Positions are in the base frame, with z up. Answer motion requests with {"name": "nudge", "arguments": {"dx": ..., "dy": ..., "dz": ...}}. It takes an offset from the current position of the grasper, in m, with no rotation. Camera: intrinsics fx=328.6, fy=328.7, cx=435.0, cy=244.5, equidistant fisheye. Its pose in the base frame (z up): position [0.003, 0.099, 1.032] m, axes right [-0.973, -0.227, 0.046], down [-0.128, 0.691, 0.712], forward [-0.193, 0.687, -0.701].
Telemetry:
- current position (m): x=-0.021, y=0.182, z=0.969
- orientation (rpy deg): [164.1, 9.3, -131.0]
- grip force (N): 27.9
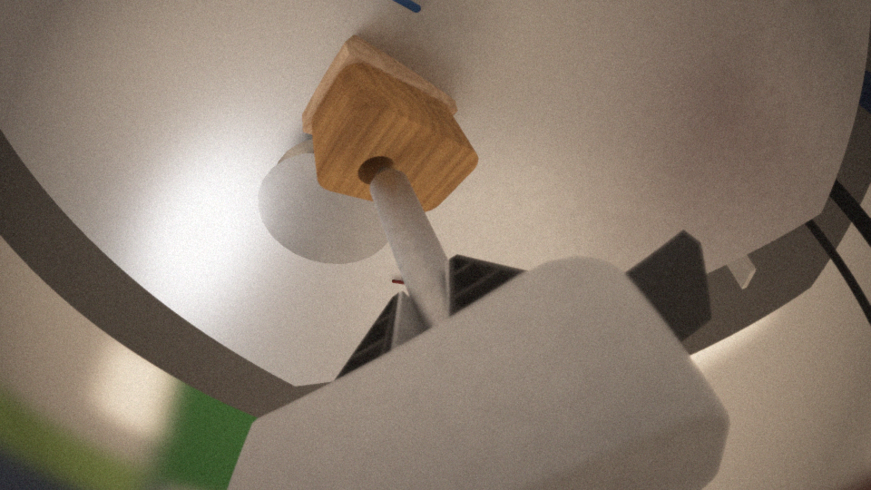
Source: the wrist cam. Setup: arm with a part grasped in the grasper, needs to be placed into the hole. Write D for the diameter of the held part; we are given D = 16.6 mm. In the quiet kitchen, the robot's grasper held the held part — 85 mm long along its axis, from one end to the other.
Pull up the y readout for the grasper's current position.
0.182
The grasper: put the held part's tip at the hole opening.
{"name": "nudge", "arguments": {"dx": 0.003, "dy": 0.001, "dz": -0.001}}
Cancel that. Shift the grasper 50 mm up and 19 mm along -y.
{"name": "nudge", "arguments": {"dx": 0.000, "dy": -0.019, "dz": 0.050}}
